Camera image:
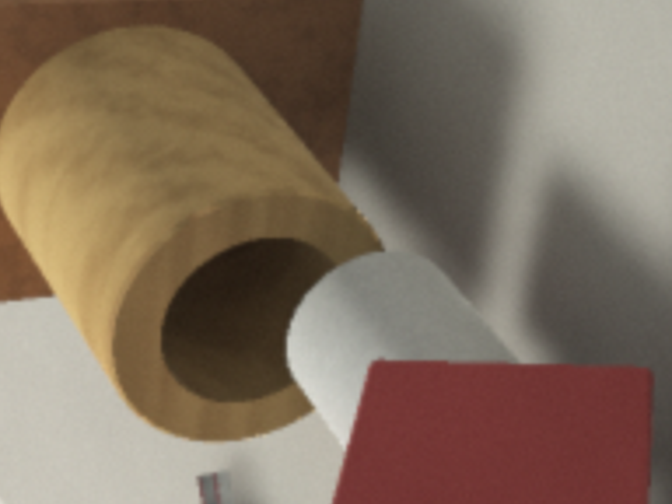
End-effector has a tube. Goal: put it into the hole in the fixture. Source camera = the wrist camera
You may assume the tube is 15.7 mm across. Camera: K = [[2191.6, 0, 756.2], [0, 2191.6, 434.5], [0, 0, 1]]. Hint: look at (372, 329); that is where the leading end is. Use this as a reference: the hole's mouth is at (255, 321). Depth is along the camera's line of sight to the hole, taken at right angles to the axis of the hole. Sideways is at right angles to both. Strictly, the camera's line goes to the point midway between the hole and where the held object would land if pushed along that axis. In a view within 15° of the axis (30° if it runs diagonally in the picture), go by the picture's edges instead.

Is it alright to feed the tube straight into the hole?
No. Move the tube 7.6 mm left and 3.4 mm towards the camera. Then push it straight in.
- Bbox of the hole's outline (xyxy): [160, 237, 346, 402]
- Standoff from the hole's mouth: 5.9 mm
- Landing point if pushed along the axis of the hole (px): (344, 294)
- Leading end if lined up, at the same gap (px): (282, 358)
